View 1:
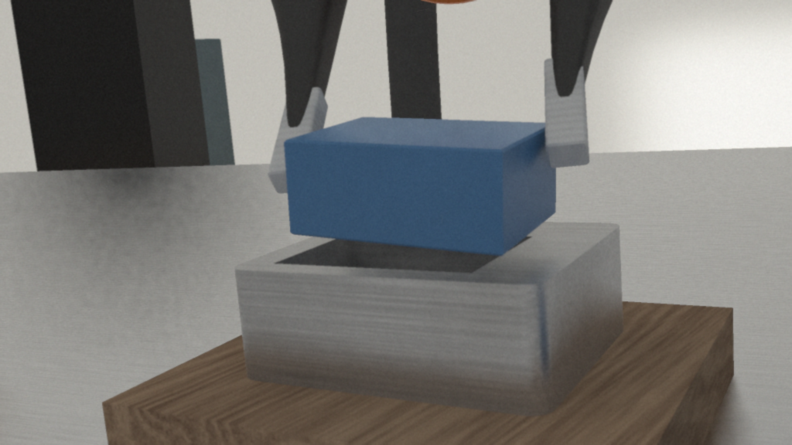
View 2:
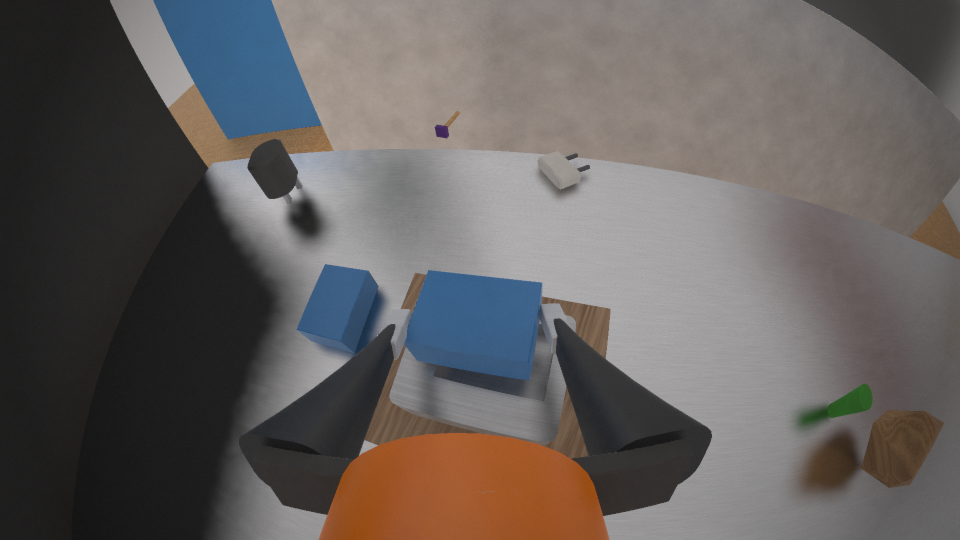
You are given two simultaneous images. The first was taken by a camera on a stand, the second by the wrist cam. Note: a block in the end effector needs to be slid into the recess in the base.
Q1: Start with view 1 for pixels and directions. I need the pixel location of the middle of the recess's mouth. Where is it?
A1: [404, 249]
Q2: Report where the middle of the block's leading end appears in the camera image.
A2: [425, 224]
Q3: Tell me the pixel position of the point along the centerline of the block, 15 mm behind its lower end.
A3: [424, 166]
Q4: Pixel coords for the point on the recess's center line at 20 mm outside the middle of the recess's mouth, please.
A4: [398, 174]
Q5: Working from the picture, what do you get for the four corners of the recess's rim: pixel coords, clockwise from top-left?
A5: [273, 263], [353, 231], [532, 236], [471, 273]
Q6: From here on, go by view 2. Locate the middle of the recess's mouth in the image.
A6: [497, 352]
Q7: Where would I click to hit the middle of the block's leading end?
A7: [480, 334]
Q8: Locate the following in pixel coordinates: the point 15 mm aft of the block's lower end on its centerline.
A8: [476, 321]
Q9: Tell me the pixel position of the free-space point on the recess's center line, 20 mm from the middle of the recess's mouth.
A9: [495, 338]
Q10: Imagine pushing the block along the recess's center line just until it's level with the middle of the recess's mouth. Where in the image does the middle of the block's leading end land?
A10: [481, 340]
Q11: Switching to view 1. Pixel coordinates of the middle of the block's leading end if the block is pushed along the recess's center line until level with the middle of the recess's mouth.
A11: [428, 254]
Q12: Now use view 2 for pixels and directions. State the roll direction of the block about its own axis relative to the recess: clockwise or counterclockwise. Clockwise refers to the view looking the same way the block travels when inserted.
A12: Counterclockwise
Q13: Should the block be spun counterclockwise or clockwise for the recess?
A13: Clockwise
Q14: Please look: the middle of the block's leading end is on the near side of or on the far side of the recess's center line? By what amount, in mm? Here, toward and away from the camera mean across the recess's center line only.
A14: 7.8 mm to the far side
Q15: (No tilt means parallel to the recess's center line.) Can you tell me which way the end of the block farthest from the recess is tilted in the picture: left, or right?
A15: Left
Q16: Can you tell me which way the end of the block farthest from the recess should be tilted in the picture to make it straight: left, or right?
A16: Right
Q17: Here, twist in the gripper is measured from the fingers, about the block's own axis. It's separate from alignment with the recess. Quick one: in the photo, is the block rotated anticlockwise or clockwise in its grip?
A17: It's rotated clockwise in its grip.
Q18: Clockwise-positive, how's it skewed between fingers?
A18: +14°
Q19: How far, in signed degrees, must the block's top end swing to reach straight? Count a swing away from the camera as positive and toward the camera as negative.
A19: -4°
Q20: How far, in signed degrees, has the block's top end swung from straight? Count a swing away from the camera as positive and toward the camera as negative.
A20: +4°
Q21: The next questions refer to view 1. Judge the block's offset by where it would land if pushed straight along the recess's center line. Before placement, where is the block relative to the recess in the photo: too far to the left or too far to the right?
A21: It's too far to the right.
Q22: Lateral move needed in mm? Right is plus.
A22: -5.9 mm
